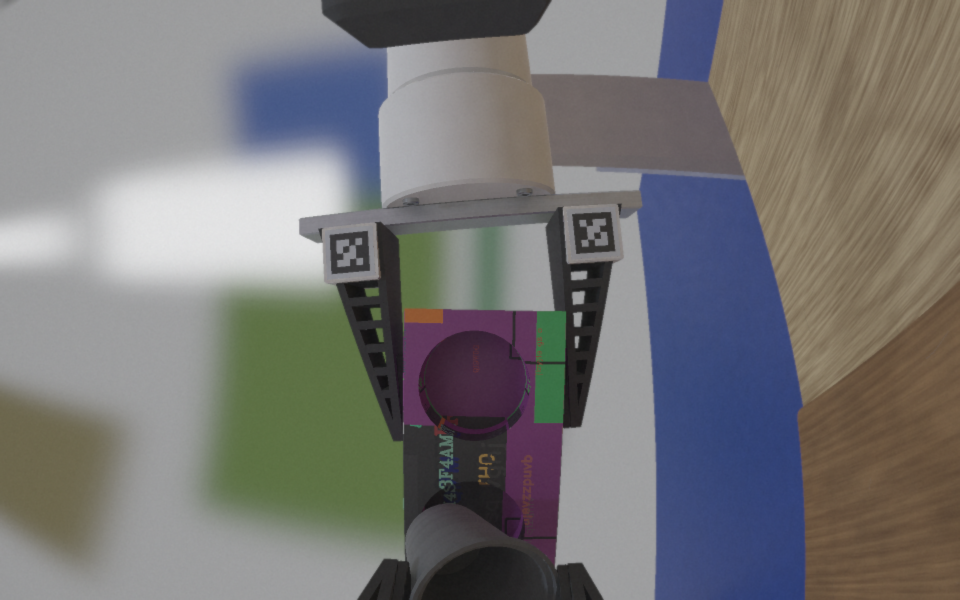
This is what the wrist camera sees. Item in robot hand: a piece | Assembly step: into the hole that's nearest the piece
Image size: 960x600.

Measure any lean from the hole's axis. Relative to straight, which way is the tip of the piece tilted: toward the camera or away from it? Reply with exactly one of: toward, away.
away

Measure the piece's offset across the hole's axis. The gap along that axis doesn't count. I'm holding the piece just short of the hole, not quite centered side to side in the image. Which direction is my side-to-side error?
Leftward.

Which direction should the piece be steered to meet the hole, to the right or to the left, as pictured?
It should be steered to the right.

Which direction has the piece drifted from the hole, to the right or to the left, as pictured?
It has drifted to the left.

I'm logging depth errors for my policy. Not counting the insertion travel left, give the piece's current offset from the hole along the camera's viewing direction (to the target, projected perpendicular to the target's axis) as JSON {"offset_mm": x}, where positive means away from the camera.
{"offset_mm": 2}

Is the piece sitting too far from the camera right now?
Yes

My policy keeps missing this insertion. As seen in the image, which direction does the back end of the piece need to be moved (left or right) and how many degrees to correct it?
Left, 18 degrees
